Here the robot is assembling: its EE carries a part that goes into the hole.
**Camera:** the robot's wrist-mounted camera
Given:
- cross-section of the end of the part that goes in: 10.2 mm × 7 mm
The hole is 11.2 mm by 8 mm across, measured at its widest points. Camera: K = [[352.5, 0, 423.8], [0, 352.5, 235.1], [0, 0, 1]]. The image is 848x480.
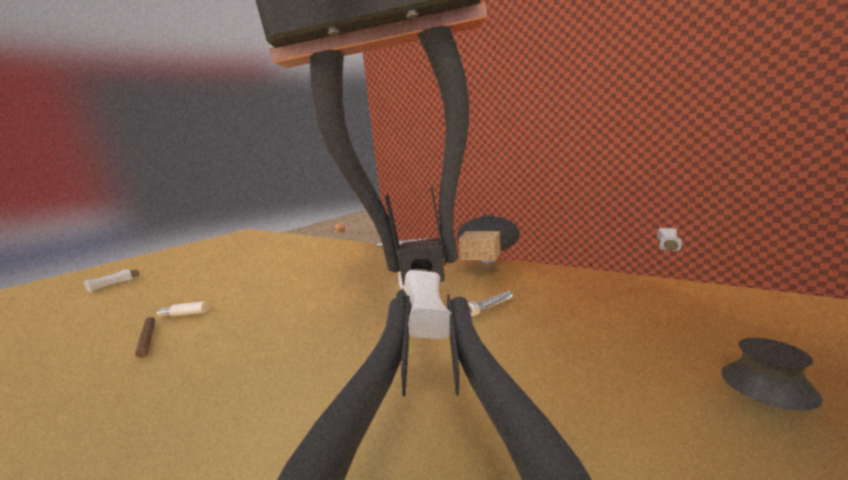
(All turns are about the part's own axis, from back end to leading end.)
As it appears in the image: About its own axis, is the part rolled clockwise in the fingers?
yes
